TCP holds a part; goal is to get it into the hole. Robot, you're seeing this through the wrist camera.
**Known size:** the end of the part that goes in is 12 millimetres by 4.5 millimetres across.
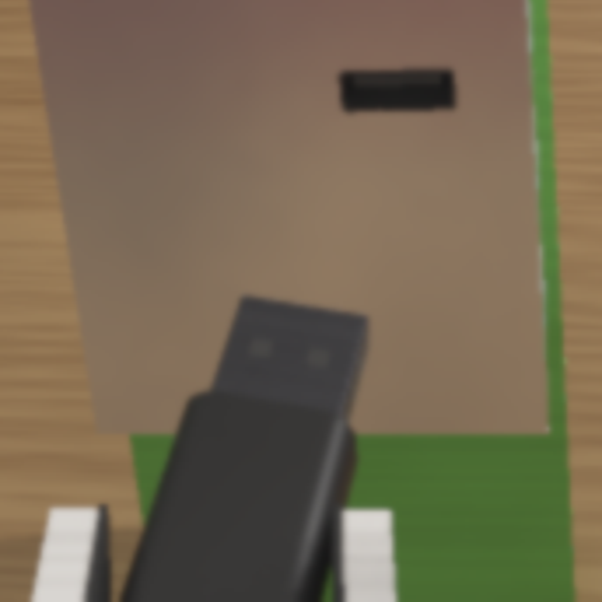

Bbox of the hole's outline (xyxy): [340, 70, 454, 110]
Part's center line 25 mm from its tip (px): [234, 560]
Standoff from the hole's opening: 41.5 mm
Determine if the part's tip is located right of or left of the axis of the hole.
Left
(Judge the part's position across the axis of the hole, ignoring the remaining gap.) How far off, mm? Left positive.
6.5 mm
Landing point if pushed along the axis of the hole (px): [339, 80]
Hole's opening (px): [397, 90]
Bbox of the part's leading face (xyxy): [241, 292, 370, 345]
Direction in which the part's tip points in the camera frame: [0.25, -0.58, 0.77]
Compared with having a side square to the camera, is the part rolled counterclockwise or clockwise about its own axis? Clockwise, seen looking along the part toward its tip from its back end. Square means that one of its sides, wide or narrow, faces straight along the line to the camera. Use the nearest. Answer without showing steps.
Counterclockwise
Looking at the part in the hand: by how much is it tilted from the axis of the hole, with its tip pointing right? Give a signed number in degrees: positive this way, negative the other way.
+8
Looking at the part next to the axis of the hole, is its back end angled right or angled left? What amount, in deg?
Left, 8 deg
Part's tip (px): [306, 318]
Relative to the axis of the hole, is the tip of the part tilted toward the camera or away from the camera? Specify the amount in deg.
Toward, 15 deg
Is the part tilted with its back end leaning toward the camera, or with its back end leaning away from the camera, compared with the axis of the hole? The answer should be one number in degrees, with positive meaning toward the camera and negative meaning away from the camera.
-15
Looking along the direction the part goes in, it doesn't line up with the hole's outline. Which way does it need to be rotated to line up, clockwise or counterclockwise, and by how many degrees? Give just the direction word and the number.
counterclockwise 4
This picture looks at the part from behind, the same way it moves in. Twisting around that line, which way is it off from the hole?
Clockwise.
